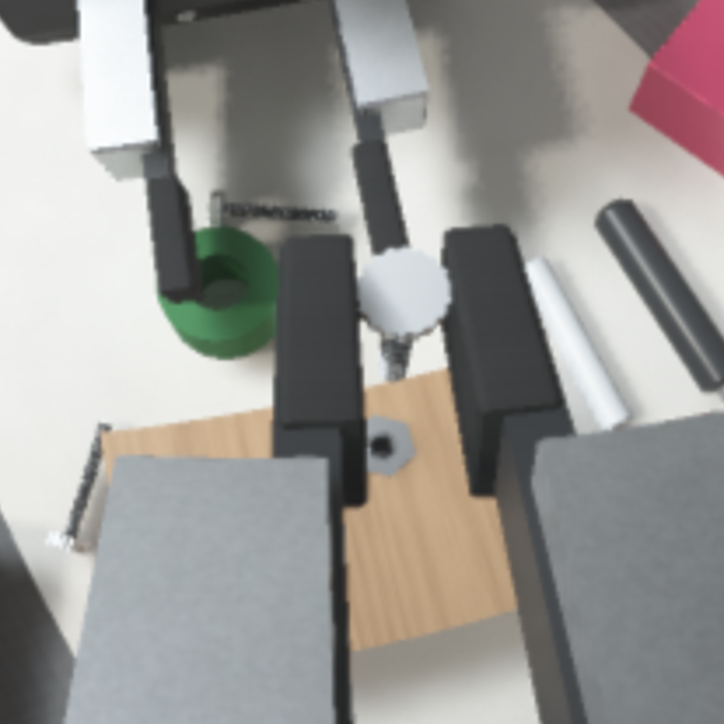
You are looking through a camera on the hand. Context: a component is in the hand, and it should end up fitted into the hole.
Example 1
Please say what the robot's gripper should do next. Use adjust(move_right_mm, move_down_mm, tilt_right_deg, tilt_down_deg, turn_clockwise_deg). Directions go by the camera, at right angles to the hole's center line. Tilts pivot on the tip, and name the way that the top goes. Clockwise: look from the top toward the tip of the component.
adjust(0.0, 0.1, 0, 0, 0)
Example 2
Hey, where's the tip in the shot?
[392, 369]
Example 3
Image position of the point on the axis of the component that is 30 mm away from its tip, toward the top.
[402, 299]
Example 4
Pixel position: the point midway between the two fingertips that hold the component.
[398, 279]
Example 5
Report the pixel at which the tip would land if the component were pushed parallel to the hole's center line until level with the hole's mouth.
[382, 445]
